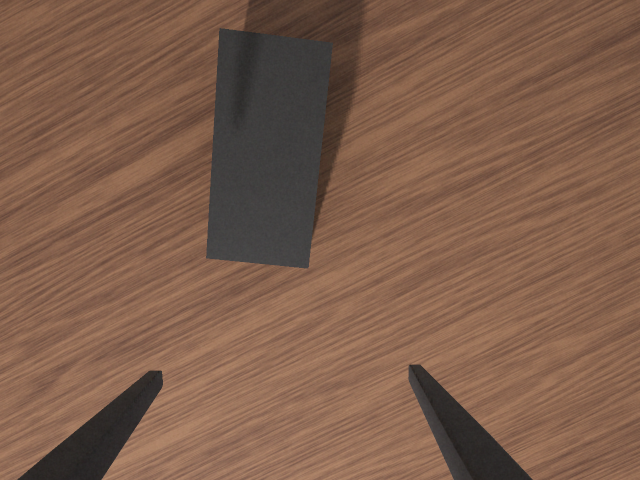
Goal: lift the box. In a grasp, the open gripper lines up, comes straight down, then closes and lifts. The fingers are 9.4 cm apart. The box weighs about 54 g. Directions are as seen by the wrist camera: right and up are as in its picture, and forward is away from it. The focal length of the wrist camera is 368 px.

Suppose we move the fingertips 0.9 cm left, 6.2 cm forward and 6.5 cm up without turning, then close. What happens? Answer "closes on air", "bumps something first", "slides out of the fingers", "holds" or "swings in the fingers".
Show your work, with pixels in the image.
Open fingertips: [193, 217] and [364, 215]
Their height above the table: 1.4 cm
Way in: clear.
The fingers overlap it by 2.8 cm from their tips.
Width at the pads: 4.9 cm
Once gripped, the pads press on it head-on.
Weight: about 54 g
Center of mass: [271, 157], 3.2 cm horizontally from the middle of where it's gripped
The pads can hold that.
Answer: holds

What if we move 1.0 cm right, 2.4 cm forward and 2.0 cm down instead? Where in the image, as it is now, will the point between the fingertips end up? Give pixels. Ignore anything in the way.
[313, 399]

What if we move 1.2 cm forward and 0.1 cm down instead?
[289, 367]
